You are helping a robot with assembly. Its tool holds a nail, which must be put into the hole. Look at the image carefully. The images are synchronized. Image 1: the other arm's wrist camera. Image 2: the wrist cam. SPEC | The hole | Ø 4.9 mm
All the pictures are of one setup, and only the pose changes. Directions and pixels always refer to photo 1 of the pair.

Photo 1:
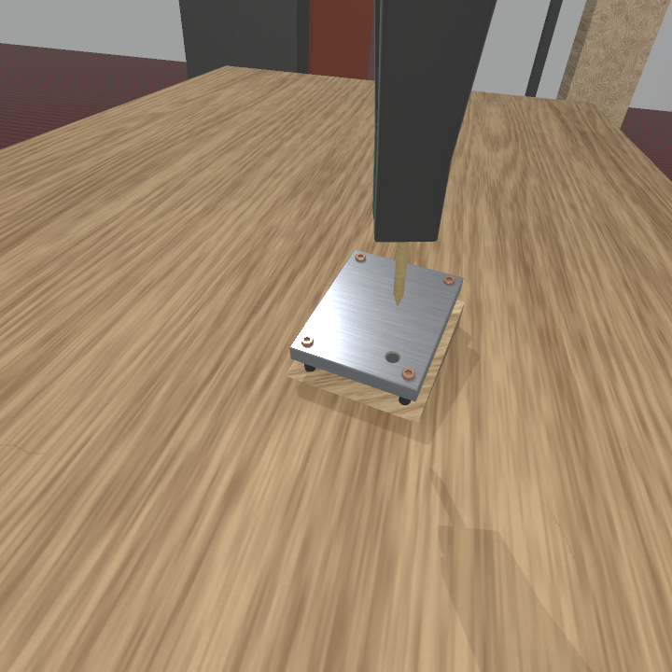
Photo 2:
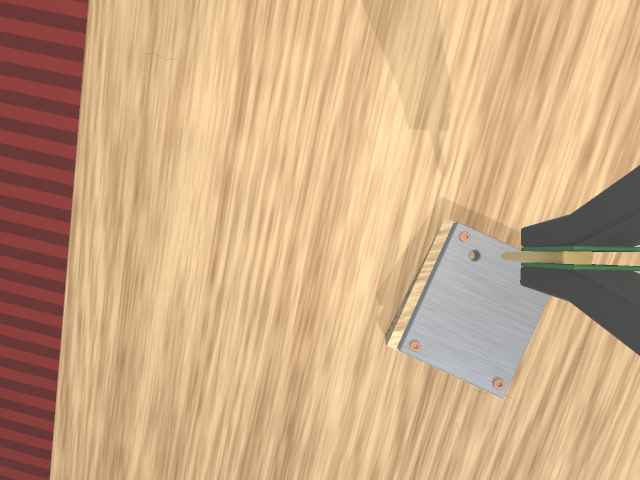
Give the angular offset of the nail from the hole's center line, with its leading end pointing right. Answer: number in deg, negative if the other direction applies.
0

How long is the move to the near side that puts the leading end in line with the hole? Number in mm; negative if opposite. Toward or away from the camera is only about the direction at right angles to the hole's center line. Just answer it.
0
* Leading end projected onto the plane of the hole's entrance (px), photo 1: (392, 357)
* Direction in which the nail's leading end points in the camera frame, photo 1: [0.03, 0.66, 0.75]

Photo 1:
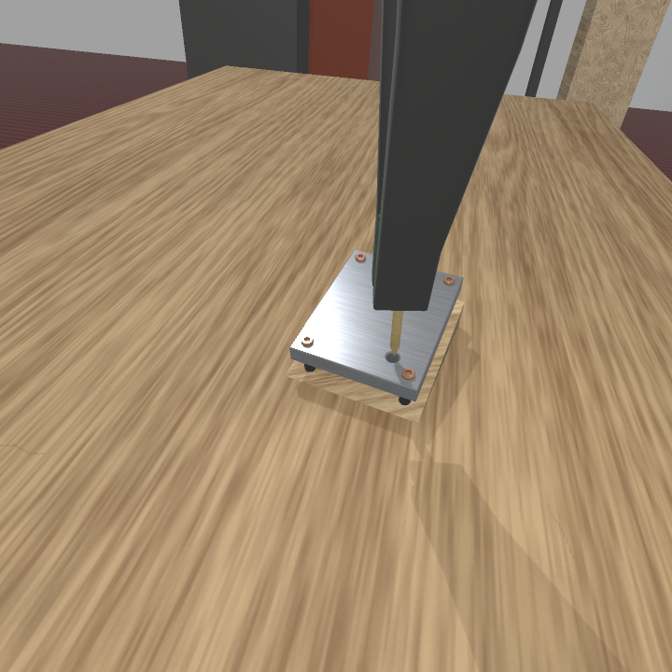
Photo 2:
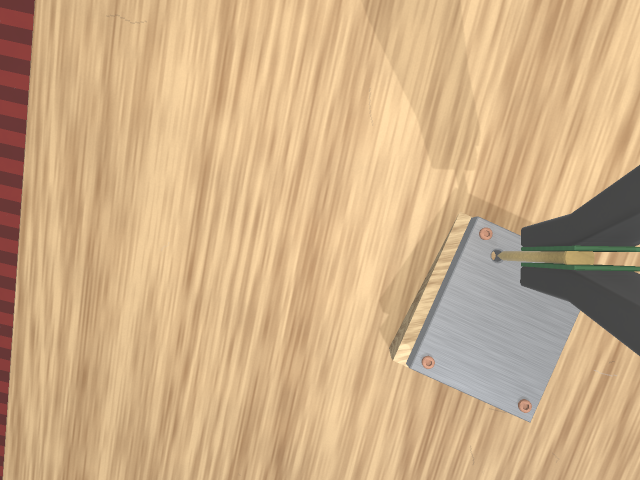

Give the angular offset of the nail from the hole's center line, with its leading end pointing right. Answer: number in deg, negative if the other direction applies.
0

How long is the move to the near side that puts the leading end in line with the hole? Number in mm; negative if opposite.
0
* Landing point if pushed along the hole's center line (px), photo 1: (393, 357)
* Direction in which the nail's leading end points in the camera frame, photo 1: [0.03, 0.66, 0.75]

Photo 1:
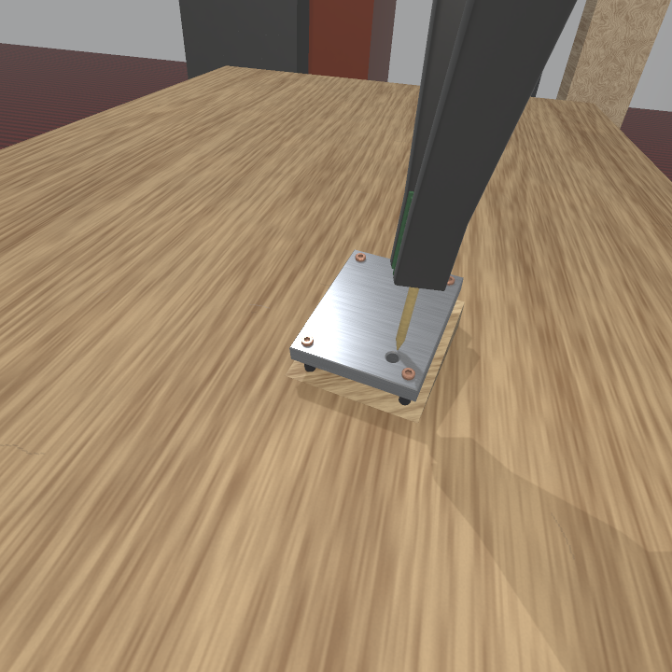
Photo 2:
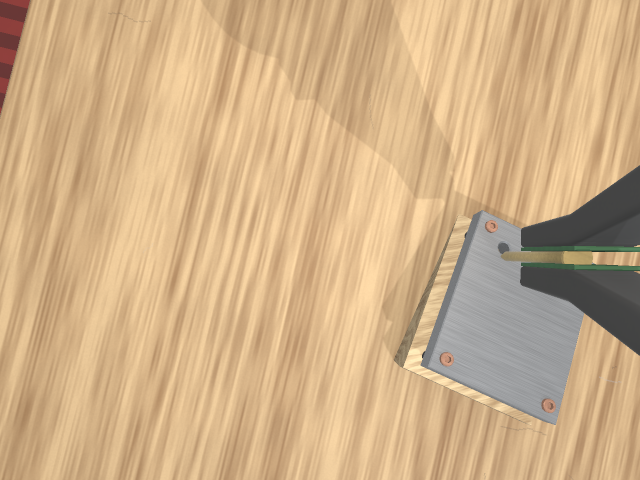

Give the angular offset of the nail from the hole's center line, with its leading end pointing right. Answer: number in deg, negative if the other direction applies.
-7

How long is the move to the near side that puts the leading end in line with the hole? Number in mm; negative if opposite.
4
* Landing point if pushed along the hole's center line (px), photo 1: (397, 350)
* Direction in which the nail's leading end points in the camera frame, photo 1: [-0.13, 0.79, 0.60]

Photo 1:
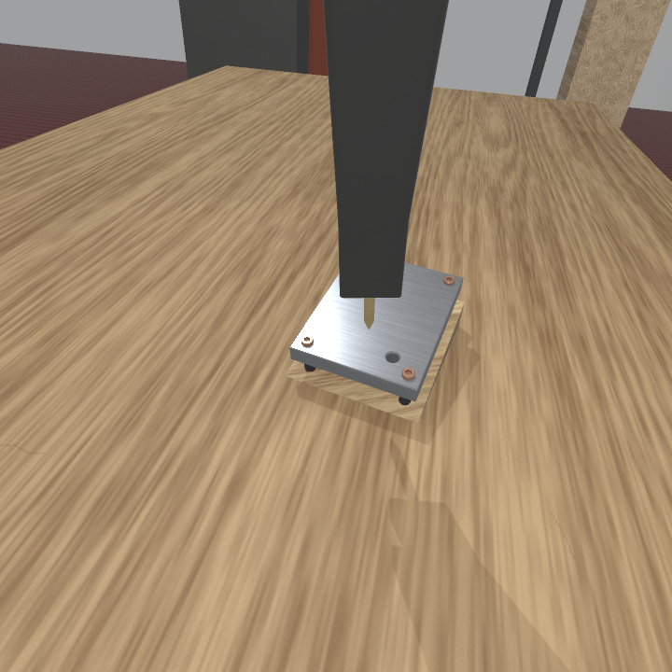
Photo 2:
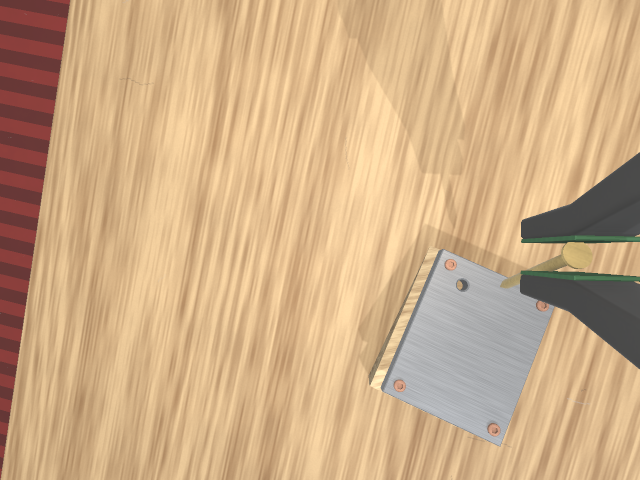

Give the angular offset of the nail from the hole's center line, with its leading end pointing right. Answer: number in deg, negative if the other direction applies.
0
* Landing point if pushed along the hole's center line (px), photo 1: (367, 355)
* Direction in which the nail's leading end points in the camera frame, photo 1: [0.04, 0.53, 0.84]

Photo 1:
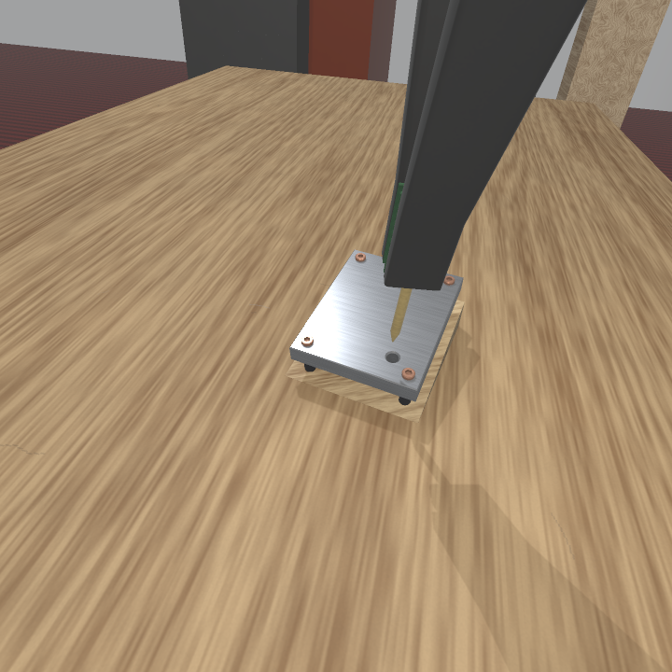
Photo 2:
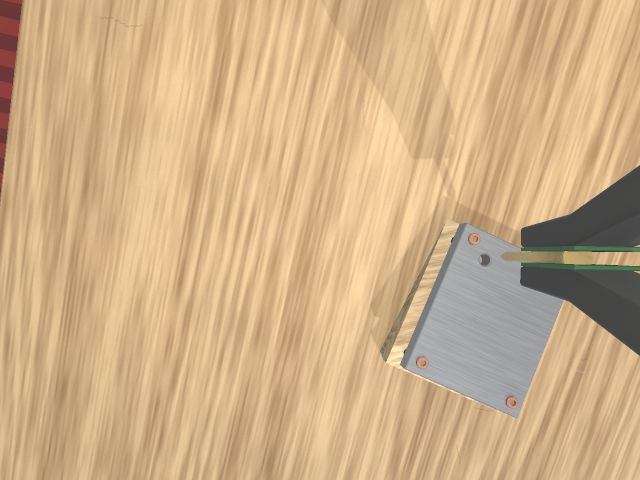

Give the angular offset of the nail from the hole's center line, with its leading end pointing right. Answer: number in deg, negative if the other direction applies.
-7

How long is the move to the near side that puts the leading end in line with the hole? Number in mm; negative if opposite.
-1
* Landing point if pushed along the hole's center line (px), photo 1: (390, 359)
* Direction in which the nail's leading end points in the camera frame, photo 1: [-0.09, 0.68, 0.73]

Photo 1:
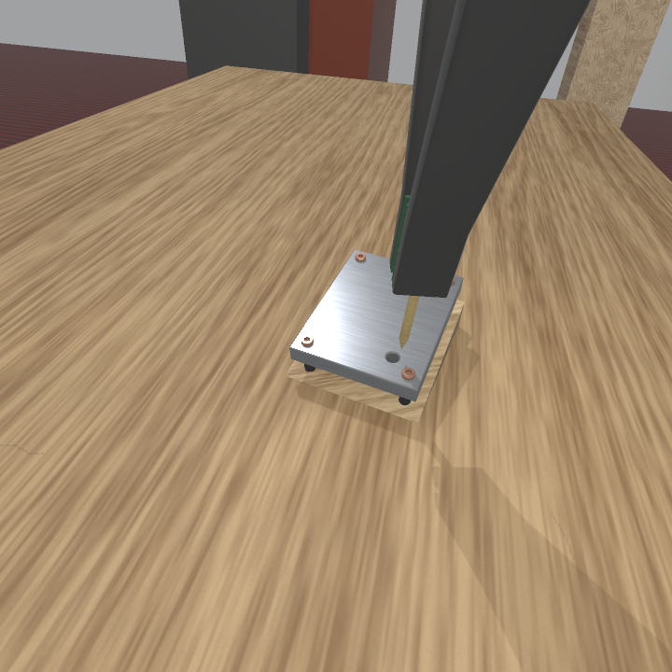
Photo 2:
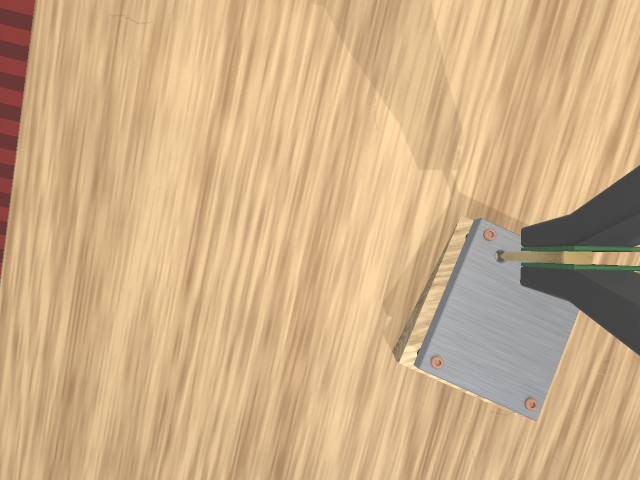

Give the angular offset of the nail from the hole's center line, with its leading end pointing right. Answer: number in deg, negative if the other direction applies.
-5

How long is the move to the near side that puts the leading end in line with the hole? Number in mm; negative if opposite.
1
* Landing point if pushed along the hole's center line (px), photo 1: (400, 356)
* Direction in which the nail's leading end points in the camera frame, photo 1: [-0.07, 0.70, 0.71]
